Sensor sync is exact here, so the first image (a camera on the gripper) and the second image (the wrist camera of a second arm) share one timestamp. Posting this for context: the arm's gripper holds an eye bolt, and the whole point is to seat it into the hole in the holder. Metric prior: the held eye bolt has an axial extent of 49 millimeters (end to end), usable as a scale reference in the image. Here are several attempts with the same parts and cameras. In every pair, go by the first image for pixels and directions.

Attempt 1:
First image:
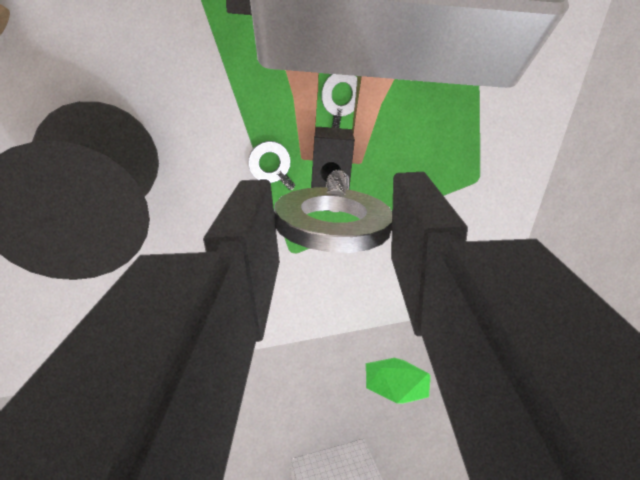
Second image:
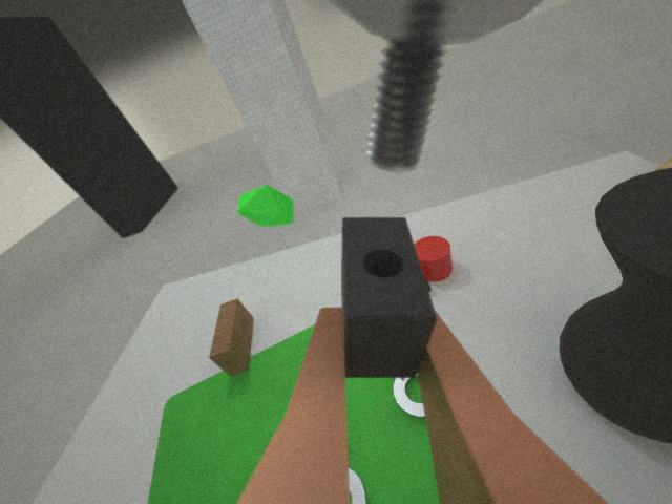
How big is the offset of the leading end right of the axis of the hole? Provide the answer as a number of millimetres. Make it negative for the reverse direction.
2.6
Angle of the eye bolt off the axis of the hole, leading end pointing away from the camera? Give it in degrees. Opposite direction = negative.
-1.0
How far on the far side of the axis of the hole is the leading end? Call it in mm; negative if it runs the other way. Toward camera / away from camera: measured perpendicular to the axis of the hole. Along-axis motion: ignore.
-4.3
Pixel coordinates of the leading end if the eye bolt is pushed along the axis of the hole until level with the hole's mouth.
[336, 161]

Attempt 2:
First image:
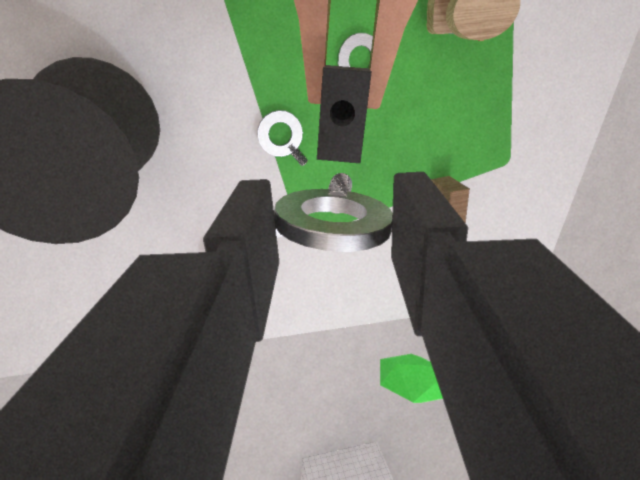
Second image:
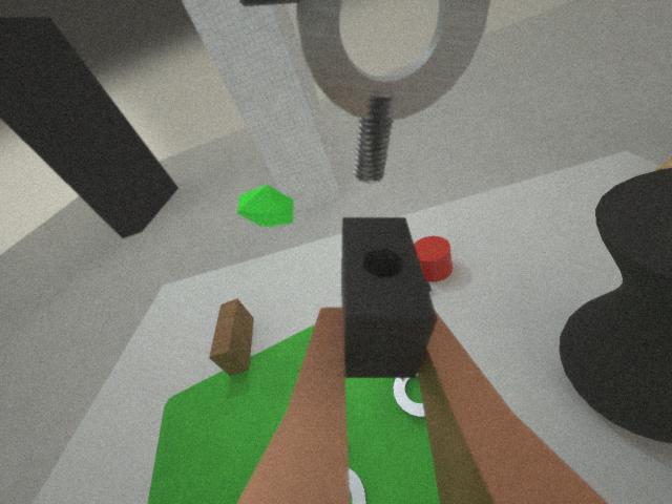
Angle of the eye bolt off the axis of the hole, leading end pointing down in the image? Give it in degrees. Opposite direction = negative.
0.1
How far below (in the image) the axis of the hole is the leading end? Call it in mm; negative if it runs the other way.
23.0
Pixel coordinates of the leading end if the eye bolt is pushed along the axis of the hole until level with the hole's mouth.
[341, 176]

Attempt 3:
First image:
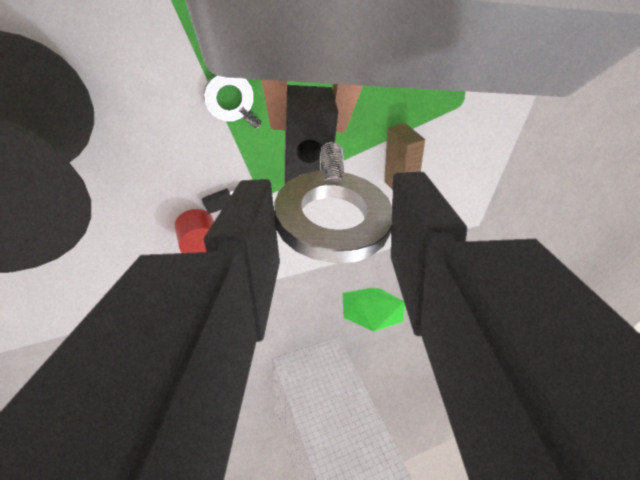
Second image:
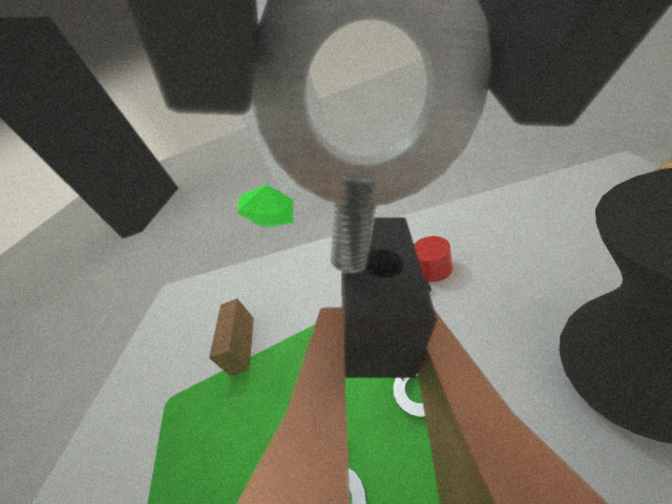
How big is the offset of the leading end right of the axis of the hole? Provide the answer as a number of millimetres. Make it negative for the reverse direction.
7.6
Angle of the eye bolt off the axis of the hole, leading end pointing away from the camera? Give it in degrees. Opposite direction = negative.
-4.8
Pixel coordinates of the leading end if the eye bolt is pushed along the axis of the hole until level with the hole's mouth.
[331, 150]

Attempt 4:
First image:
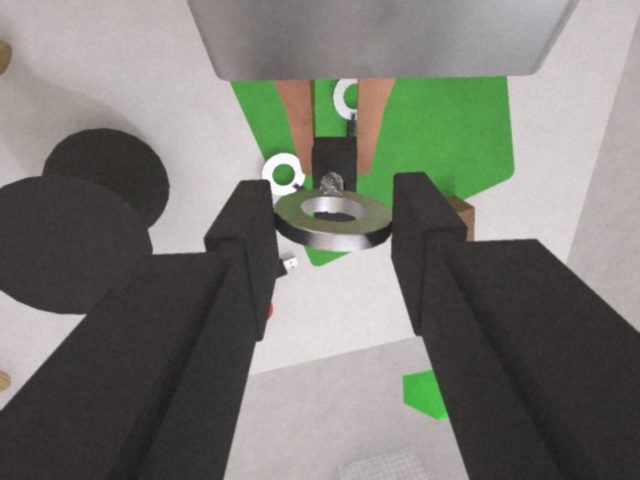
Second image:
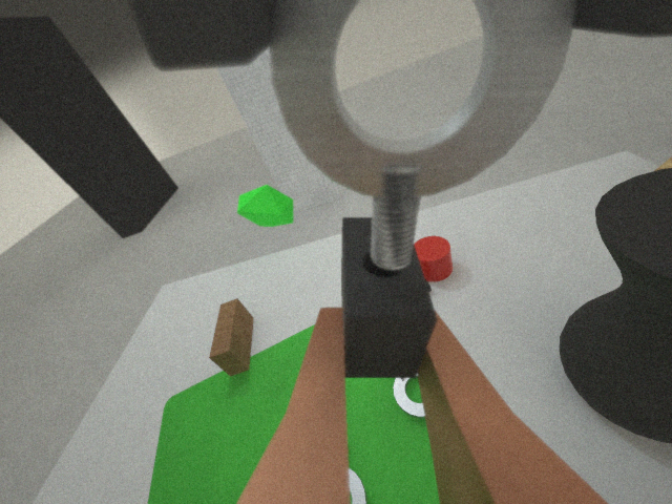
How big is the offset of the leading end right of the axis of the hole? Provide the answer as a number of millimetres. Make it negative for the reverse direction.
-1.0
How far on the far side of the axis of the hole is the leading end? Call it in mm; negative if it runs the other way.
-3.6
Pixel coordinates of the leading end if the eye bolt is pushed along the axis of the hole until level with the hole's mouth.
[332, 178]
